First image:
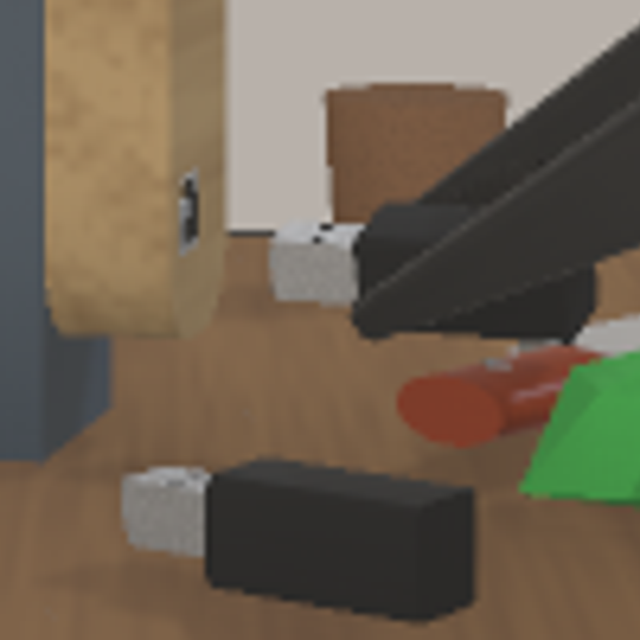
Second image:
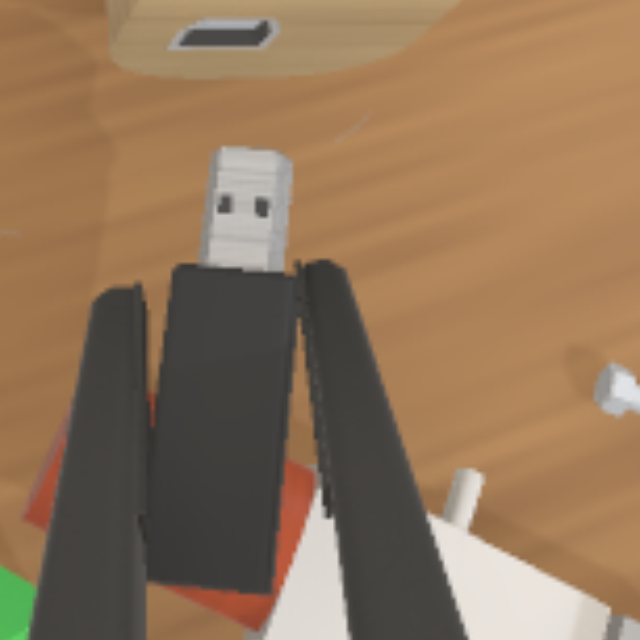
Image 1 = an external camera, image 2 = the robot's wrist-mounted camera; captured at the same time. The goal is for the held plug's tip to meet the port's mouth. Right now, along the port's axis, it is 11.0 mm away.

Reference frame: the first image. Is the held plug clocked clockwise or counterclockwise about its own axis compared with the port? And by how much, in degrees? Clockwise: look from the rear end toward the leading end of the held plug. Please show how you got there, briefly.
Across its leading end, its midline runs from [278, 230] to [285, 284]
Matched to the port, that would run from [282, 227] to [282, 286]
So it's rolled about 17° counterclockwise
Final answer: Counterclockwise, 17°

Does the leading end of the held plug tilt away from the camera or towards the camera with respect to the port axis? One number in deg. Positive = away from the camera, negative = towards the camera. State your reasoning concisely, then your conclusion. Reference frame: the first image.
If it were straight, the held plug would be seen about 78° from end-on
It's seen about 67° from end-on
Its rear end leans 78 - 67 = 11° towards the camera, so its leading end points away from the camera
Final answer: 11

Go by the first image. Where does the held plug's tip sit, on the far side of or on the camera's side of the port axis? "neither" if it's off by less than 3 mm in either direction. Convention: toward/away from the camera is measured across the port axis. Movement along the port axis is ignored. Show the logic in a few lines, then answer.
The first image: leading end at [282, 257], port at [189, 211]
The second image: leading end at [252, 157], port at [227, 33]
Let g be the gap along the axis, d the offset away from the first image's camera, and s the offset downward in the first image
s ≈ 5.2 mm
In the first image it looks 11.5 mm out along the axis: 0.97 g + 0.22 d = 11.5
In the second image it looks 1.3 mm across the axis (right is positive): 0.91 d - 0.42 s = 1.3
Solving: g = 11.0 mm, d = 3.8 mm
Final answer: Far side

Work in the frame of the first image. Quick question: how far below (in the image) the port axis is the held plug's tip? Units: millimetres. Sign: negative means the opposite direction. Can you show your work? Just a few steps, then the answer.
Leading end at [282, 257], port at [189, 211]
Gap along the axis ≈ 11.0 mm
Pushed straight in, it lands at [195, 253]
Its miss has a component of 42.4 px down in the image
Scale that way ≈ 8.22 px/mm
Offset = 42.4 / 8.22 = 5.2 mm
Final answer: 5.2

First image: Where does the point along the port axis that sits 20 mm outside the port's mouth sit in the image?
[350, 216]

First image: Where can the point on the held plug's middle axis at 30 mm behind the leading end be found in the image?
[513, 274]

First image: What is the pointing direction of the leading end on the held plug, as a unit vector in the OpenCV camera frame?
[-0.90, 0.00, 0.43]

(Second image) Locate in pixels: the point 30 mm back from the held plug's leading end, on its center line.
[216, 484]

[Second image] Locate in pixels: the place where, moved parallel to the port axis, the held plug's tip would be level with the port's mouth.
[242, 50]

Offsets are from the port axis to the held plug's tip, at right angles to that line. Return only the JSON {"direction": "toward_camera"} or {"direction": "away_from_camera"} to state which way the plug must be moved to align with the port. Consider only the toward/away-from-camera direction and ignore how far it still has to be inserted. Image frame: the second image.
{"direction": "toward_camera"}

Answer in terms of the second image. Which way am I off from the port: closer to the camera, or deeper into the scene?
Deeper into the scene.
